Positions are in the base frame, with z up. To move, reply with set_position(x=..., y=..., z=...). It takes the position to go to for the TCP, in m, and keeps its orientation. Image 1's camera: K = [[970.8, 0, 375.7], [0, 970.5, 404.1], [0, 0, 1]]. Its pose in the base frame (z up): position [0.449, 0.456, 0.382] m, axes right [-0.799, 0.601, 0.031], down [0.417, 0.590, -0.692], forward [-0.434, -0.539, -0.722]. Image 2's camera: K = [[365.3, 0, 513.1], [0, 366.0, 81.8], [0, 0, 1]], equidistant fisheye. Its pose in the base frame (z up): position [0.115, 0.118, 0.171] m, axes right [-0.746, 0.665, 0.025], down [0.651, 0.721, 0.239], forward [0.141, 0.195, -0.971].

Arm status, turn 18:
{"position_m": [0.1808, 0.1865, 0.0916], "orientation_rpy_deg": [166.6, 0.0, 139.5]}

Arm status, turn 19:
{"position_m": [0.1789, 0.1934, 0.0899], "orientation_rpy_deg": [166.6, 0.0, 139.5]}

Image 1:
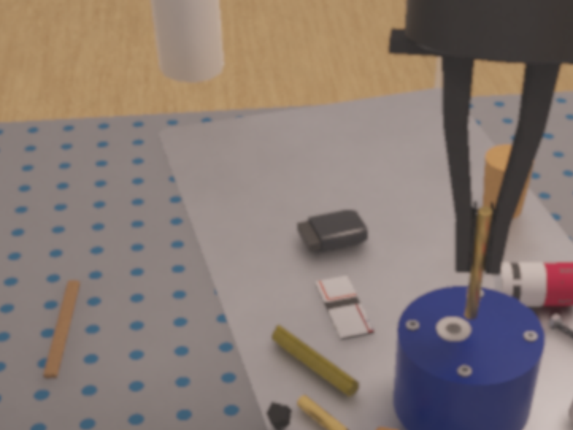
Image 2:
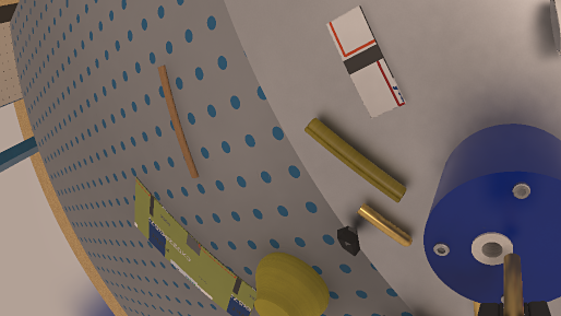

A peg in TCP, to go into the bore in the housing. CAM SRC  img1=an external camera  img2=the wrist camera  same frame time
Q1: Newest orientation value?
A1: [166.6, 0.0, 139.5]
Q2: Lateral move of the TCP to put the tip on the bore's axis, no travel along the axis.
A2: set_position(x=0.1860, y=0.1894, z=0.0899)
